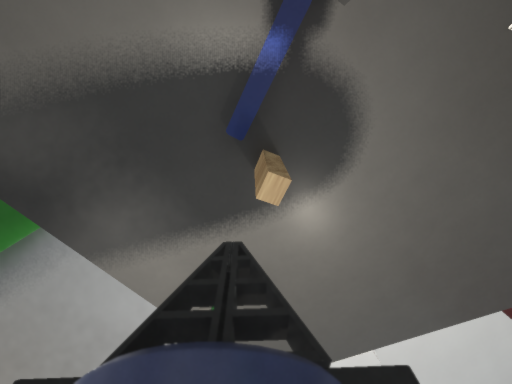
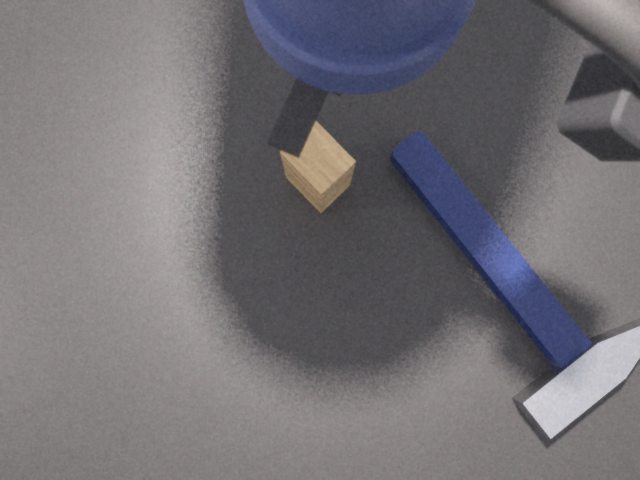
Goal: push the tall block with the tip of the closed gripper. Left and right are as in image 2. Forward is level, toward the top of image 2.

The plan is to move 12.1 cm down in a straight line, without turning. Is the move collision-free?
No
